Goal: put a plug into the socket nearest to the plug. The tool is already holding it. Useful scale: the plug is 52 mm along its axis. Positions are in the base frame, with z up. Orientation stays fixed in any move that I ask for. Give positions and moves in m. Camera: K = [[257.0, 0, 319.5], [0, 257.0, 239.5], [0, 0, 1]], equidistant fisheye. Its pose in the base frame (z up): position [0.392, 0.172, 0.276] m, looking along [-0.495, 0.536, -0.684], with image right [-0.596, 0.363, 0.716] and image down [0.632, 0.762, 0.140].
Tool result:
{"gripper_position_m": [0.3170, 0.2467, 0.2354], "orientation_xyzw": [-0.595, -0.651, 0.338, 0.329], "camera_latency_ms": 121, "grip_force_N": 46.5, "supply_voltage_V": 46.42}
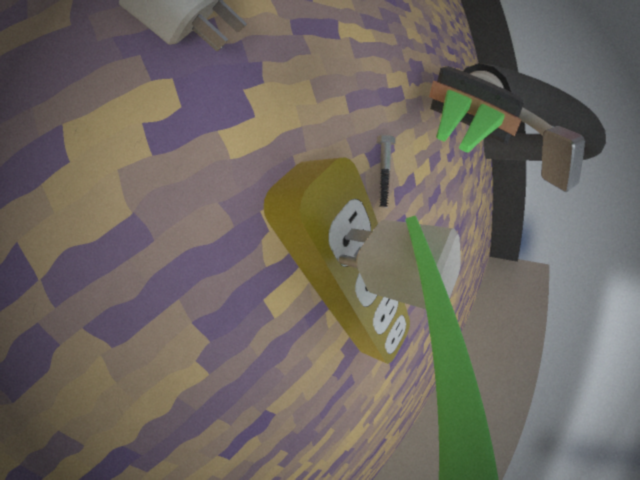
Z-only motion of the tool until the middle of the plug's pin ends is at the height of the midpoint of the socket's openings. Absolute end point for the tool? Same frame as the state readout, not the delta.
[0.3170, 0.2467, 0.2326]
